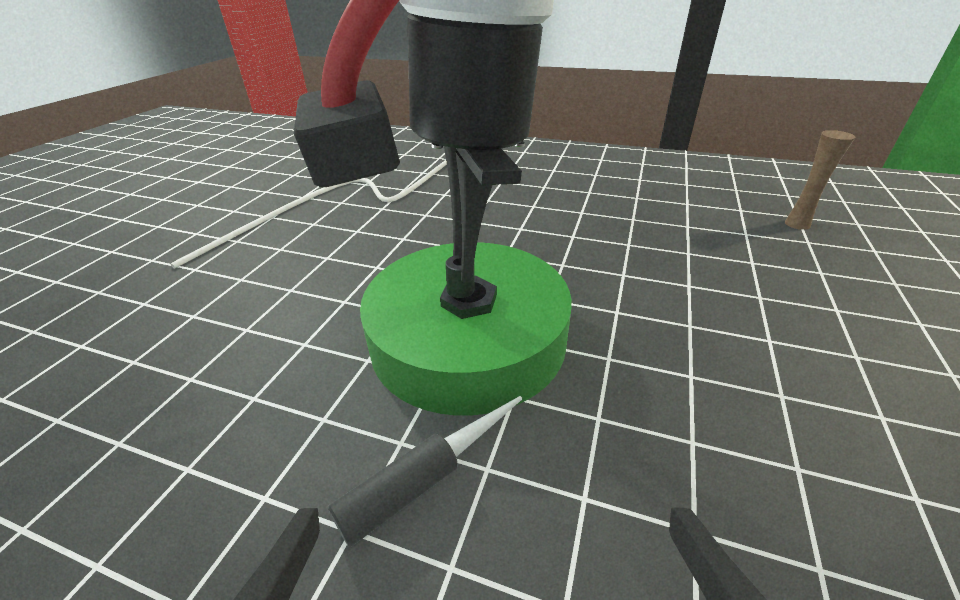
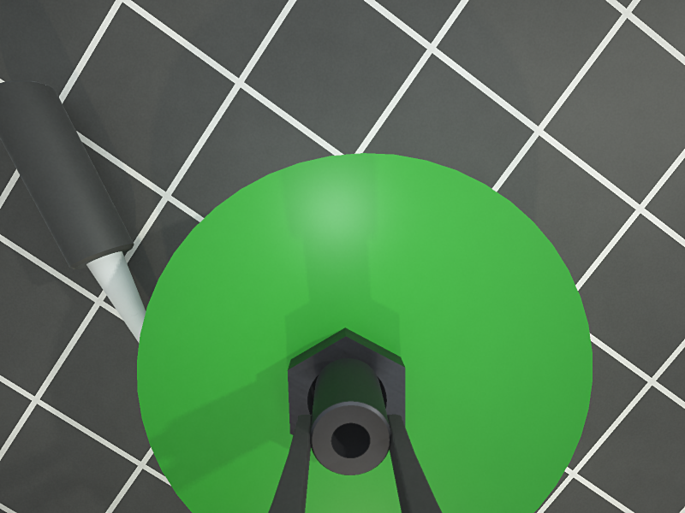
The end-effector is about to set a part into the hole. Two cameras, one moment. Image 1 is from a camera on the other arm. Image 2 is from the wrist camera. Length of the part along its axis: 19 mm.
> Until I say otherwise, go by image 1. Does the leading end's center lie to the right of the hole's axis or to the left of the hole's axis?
left
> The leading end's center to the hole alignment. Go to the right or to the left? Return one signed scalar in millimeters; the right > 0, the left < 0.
+4.8
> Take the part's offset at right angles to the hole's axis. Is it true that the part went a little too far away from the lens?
No
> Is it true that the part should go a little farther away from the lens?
Yes
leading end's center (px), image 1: (460, 289)
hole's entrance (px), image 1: (468, 291)
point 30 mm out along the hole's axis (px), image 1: (466, 248)
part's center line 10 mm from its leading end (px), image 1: (460, 275)
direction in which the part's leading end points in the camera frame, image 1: [-0.01, 0.80, 0.61]
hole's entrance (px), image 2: (347, 401)
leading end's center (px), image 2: (347, 388)
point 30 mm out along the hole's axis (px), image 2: (352, 491)
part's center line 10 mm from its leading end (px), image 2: (349, 412)
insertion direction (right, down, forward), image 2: [-0.01, -0.12, 0.99]
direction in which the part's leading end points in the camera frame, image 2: [-0.01, -0.15, 0.99]
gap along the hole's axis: 2.7 mm
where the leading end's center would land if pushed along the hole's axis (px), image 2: (347, 383)
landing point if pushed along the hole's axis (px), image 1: (460, 293)
